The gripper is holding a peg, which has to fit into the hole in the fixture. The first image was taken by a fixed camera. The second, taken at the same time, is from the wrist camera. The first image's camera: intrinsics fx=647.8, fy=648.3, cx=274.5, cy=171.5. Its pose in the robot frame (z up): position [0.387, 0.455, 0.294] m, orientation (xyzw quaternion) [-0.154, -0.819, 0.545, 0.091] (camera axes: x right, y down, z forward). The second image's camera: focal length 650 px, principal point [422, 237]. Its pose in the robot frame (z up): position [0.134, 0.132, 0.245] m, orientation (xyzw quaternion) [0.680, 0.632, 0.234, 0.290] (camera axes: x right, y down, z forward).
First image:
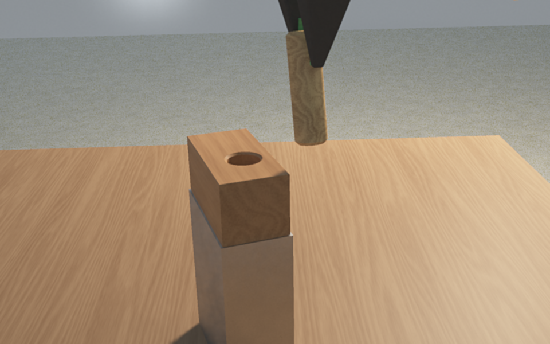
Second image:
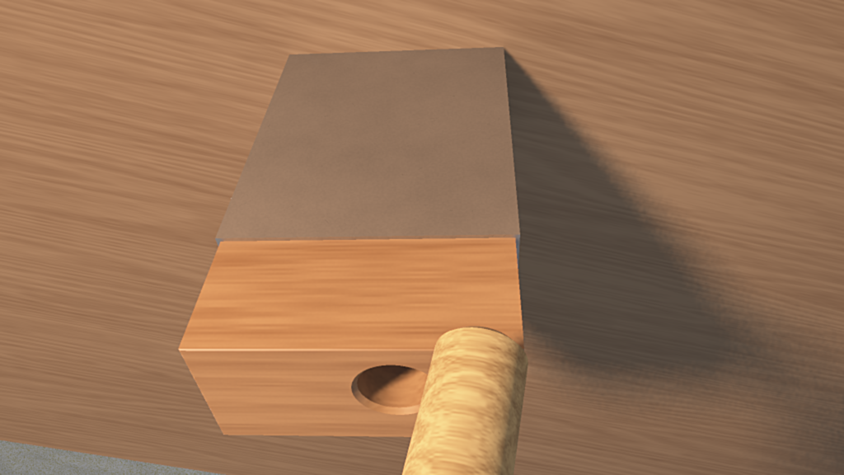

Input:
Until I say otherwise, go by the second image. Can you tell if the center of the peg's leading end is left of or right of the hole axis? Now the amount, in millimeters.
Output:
19.9 mm right
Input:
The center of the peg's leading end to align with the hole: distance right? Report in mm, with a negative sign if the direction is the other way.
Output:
-19.9
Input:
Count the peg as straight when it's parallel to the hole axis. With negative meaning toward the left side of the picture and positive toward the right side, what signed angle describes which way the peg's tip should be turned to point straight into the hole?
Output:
-10°
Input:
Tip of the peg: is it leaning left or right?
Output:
Right.
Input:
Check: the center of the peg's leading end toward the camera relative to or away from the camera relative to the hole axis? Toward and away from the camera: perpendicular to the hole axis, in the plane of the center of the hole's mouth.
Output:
Toward
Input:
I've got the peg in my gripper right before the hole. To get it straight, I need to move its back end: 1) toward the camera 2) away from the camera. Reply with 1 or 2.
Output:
1
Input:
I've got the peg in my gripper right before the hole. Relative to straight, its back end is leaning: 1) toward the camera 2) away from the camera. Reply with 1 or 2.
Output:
2
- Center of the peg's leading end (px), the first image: [311, 143]
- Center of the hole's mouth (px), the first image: [243, 158]
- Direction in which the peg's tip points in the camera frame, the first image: [0.09, 0.97, 0.23]
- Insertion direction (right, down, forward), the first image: [0.02, 0.92, 0.39]
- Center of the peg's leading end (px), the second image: [482, 349]
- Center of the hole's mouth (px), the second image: [395, 390]
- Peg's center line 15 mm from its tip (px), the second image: [470, 412]
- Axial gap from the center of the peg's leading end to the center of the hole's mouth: 12.7 mm
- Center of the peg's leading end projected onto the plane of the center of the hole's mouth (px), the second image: [481, 302]
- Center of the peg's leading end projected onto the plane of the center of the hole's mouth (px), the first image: [311, 163]
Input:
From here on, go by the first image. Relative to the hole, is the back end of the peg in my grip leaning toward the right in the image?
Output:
No
